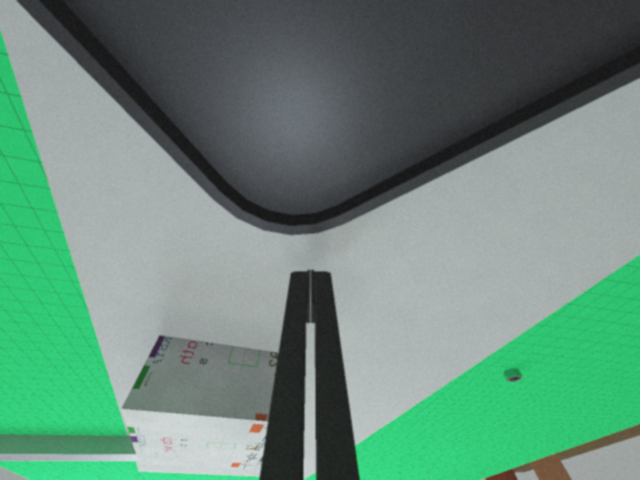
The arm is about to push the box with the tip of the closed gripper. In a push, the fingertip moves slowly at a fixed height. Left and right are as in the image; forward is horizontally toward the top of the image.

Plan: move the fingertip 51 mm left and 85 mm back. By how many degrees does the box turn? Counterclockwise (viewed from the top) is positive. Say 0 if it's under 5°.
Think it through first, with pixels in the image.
The push goes from (310, 279) to (234, 373).
In the image, it goes mostly down.
The center of mass is at (212, 411). Projected to the push's height, it's at (217, 393).
The push's line passes through the center of mass.
Pushing down, through the center of mass, slides it with almost no turn.
Answer: 0
